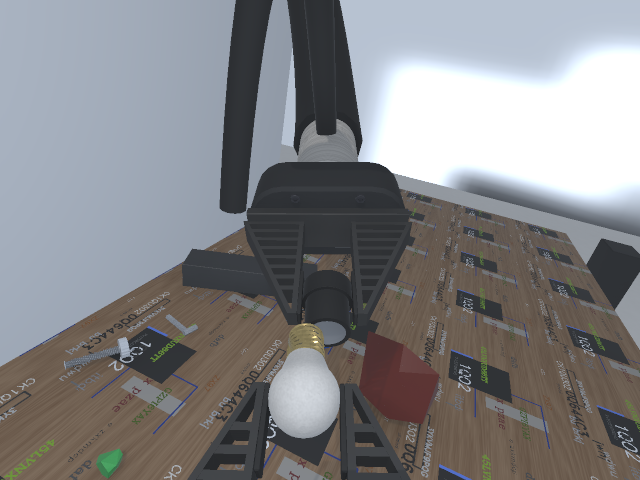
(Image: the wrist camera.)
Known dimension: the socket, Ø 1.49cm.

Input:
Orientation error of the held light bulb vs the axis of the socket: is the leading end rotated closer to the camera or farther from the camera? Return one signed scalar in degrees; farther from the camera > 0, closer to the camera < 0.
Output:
+13
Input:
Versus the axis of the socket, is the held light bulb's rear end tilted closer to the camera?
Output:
Yes
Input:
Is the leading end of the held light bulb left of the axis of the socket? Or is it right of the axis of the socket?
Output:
Left
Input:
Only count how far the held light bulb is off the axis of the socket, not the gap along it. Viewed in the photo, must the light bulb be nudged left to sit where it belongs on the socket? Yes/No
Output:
No
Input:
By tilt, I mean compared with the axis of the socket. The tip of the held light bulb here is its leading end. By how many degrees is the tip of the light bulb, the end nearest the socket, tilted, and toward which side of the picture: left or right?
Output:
2° to the left
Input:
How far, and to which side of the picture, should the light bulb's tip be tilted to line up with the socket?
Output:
2° to the right
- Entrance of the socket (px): (327, 333)
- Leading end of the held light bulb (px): (306, 336)
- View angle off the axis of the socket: 53°
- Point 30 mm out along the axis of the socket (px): (327, 408)
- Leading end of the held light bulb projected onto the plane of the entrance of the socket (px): (306, 332)
